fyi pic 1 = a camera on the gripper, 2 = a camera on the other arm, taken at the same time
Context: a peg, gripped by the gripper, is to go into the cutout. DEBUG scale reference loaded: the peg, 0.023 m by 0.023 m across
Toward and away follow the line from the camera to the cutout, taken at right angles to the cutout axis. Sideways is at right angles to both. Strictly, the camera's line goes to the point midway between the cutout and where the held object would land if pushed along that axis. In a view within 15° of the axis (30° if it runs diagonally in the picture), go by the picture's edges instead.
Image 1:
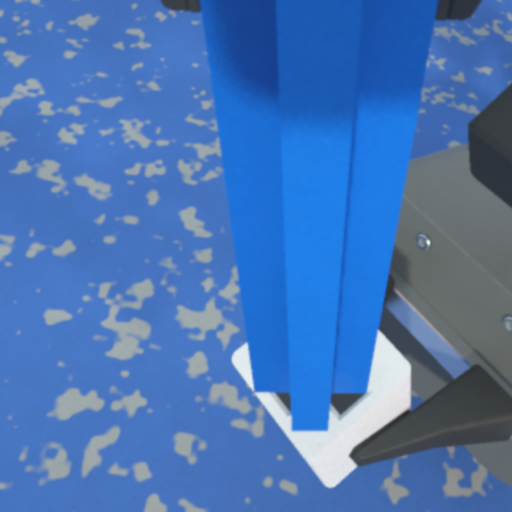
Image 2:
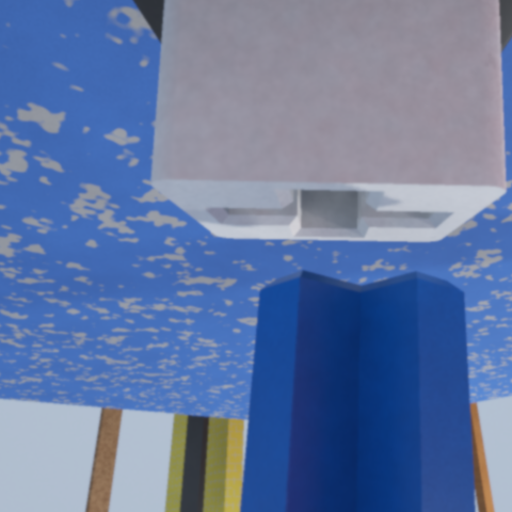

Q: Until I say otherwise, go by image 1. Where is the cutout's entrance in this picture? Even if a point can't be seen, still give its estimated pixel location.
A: [319, 363]
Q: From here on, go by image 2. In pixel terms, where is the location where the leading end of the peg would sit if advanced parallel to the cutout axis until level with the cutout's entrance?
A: [363, 226]
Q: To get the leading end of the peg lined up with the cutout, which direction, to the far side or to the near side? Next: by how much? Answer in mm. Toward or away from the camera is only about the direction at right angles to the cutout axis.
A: near side, 4.5 mm
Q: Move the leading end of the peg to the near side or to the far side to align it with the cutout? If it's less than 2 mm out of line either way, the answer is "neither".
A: near side
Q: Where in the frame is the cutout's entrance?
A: [329, 218]
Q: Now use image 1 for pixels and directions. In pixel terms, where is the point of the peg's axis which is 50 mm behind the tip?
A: [314, 234]
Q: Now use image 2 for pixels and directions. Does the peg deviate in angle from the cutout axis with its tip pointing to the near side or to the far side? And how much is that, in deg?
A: far side, 11 deg
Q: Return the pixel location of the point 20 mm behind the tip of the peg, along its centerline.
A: [359, 485]
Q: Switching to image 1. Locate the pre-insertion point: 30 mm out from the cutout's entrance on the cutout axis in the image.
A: [300, 312]
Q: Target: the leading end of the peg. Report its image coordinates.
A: [310, 379]
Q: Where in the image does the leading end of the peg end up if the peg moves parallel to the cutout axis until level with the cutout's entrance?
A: [315, 389]
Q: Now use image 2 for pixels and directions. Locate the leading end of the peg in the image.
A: [362, 293]
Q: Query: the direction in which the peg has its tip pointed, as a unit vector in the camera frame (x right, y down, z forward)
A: [0.03, -0.93, 0.35]
